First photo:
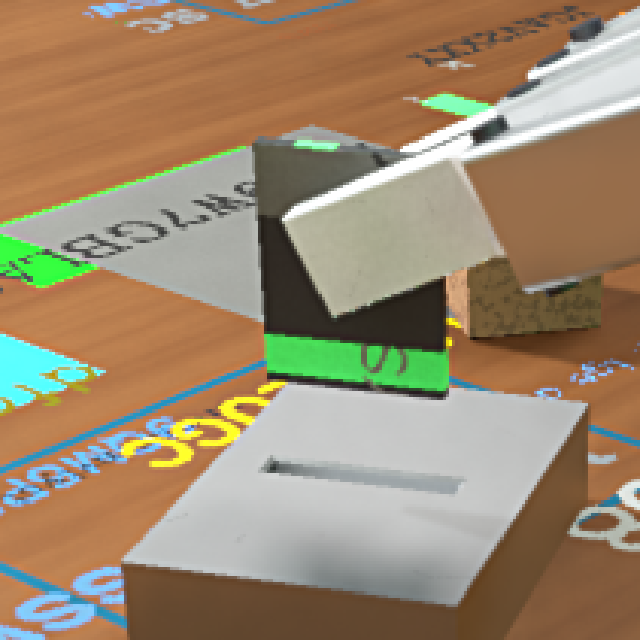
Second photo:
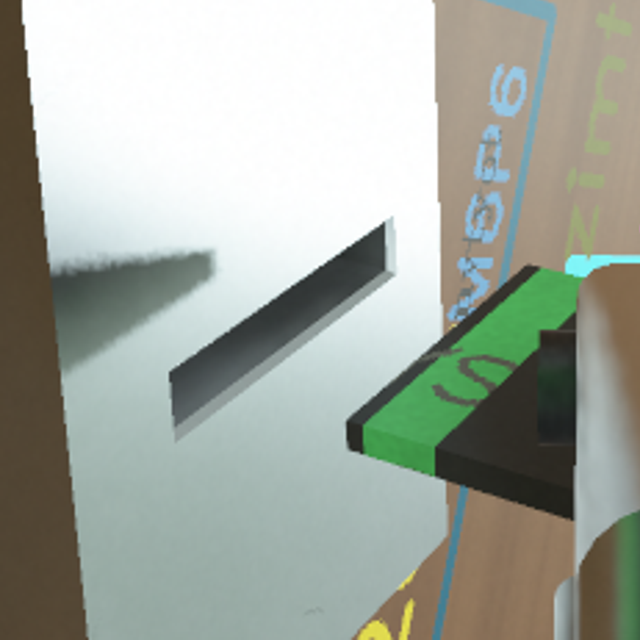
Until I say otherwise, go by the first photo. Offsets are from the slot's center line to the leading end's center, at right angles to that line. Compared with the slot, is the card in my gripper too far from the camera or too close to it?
It's too close to the camera.

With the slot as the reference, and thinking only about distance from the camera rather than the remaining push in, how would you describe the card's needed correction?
Further from the camera
